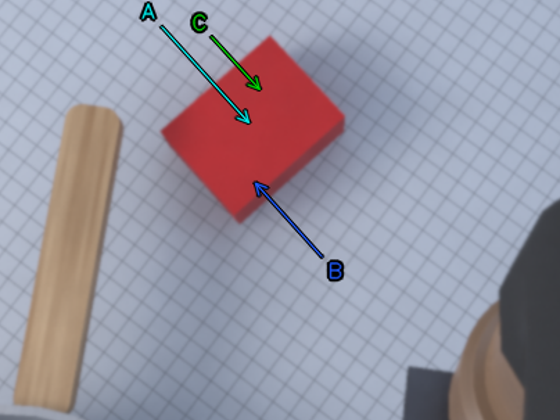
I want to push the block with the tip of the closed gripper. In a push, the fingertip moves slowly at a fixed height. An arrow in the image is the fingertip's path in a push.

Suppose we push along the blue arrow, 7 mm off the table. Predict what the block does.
It slides, and turns clockwise by about 30° (seen from above).
